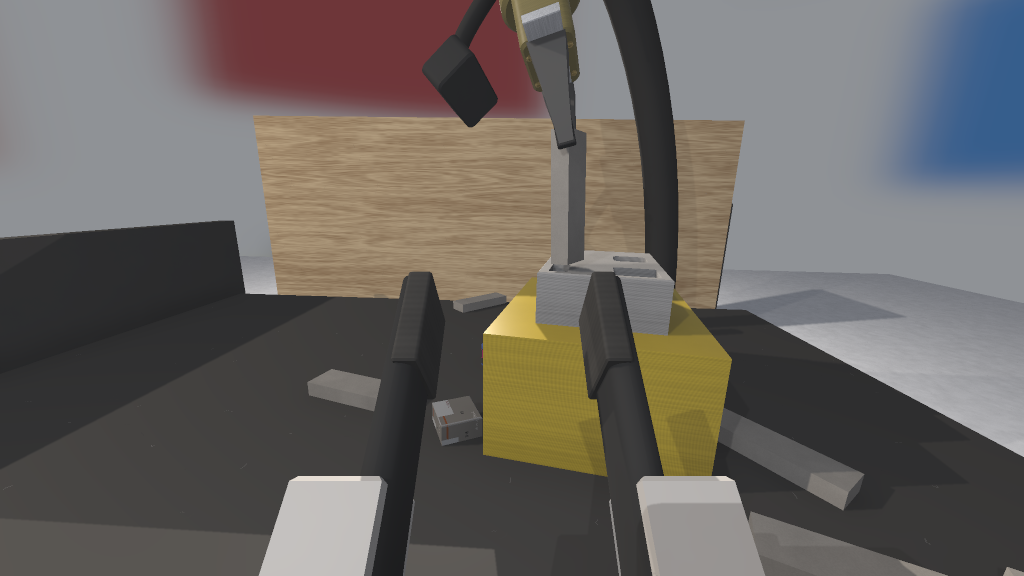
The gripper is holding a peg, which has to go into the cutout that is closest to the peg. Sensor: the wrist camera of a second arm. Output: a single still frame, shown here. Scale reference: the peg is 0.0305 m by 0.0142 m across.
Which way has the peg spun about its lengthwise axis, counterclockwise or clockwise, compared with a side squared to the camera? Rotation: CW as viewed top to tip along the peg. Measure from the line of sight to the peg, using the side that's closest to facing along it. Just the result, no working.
clockwise

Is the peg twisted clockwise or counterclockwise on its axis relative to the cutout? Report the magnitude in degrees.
clockwise, 21°

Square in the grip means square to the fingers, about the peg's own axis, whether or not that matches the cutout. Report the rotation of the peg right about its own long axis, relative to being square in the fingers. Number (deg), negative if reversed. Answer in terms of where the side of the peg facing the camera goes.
-20

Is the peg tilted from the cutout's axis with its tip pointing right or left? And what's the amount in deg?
right, 3°

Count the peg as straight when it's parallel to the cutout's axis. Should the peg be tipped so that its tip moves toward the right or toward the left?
Its tip should move toward the left.

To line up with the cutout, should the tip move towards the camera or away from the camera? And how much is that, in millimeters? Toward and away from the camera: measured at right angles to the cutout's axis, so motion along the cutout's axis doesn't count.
Hard to tell from this view: somewhere between 15.0 mm towards and 3.0 mm away. I'd look again from closer, or from another side.

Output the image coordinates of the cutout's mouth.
(560, 267)

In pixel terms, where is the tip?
(567, 261)

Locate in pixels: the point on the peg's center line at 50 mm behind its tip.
(568, 196)

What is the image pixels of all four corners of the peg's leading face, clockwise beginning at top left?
(550, 263), (568, 258), (584, 259), (567, 265)

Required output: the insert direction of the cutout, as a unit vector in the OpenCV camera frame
[-0.02, 0.97, 0.24]

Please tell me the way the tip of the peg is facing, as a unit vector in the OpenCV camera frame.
[0.02, 0.97, 0.22]

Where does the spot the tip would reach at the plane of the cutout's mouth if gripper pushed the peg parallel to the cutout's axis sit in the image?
(567, 267)

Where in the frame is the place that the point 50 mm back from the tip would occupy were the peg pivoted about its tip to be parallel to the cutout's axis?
(571, 196)
